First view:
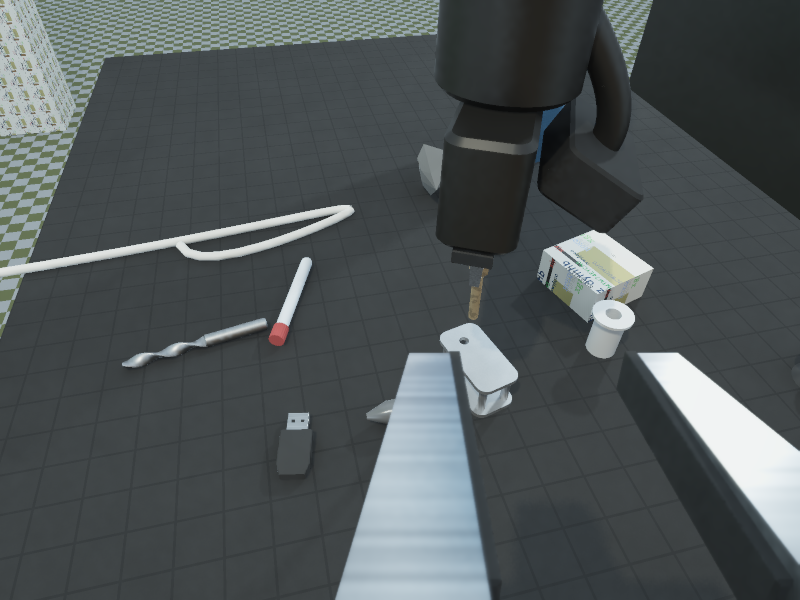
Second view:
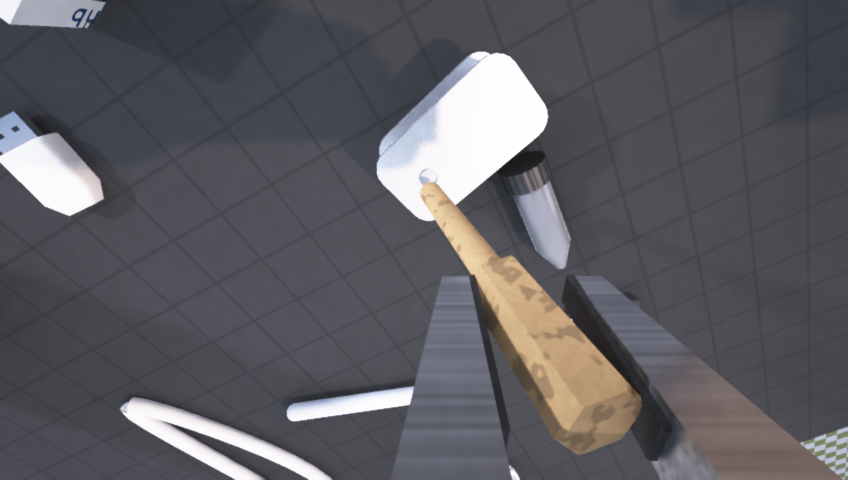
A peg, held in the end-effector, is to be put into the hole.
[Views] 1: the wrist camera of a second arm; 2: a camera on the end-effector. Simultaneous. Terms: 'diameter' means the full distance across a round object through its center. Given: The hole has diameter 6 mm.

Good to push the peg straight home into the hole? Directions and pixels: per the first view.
Not yet. Tilt the peg's tail end 10 degrees away from the viewer, pivoting on its tip. Shift the peg 3 mm to the left and 1 mm toward the viewer. Then push it straight in.

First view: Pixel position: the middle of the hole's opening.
[464, 340]

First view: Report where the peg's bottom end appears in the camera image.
[473, 315]

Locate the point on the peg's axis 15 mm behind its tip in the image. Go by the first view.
[475, 300]

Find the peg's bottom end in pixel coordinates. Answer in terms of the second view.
[430, 192]

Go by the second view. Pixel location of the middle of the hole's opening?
[428, 177]

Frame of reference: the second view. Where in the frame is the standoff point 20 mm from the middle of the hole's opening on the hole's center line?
[434, 201]

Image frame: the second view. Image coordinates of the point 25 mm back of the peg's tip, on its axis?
[463, 236]

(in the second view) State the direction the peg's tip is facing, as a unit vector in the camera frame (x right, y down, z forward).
[-0.25, -0.46, 0.85]

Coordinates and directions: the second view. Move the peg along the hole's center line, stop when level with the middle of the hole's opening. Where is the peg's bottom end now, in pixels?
[424, 167]

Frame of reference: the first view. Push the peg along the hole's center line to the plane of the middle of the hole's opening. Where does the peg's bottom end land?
[469, 340]

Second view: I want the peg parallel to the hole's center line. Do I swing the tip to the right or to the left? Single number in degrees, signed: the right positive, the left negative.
10

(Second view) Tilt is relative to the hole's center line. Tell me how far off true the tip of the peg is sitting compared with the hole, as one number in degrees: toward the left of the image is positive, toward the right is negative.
10°
